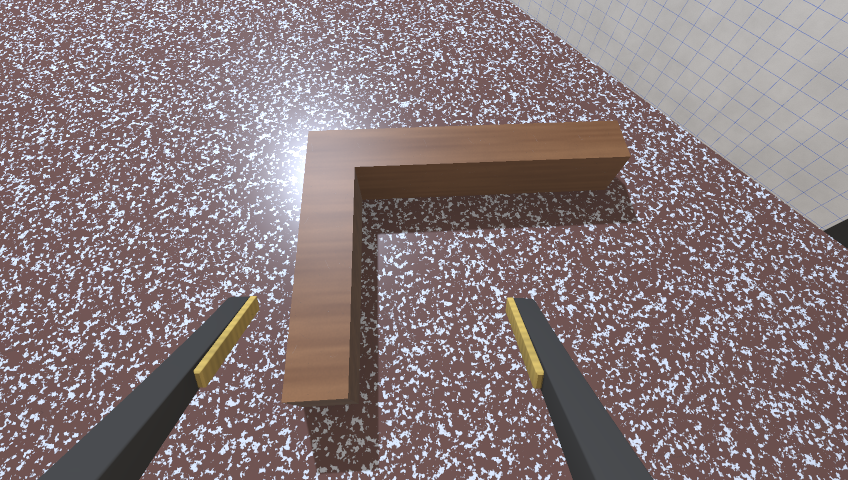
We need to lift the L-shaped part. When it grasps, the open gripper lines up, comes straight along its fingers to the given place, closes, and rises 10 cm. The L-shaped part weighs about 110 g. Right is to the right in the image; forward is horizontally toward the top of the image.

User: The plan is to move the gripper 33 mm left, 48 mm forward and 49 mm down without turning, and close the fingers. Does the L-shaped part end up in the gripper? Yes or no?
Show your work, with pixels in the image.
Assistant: Open fingertips: [245, 231] and [399, 232]
Their height above the table: 28 mm
Way in: clear.
The fingers overlap it by 5 mm from their tips.
Width at the pads: 23 mm
Once gripped, the pads press on it head-on.
Weight: about 110 g
Center of mass: [417, 203]
The pads can hold that.
Answer: Yes
